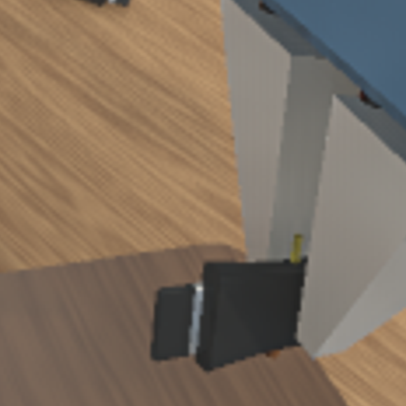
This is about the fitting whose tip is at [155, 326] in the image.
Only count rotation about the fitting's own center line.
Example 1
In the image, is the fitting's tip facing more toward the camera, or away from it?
toward
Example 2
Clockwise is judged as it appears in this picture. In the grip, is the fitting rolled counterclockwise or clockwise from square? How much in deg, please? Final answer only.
15.4° counterclockwise
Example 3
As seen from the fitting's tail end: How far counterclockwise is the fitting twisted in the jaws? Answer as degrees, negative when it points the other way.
-15.4
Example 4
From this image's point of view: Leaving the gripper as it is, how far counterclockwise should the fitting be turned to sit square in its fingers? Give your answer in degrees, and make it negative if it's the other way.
-15.4
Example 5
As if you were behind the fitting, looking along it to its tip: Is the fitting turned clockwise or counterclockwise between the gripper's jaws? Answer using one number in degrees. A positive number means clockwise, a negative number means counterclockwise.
15.4
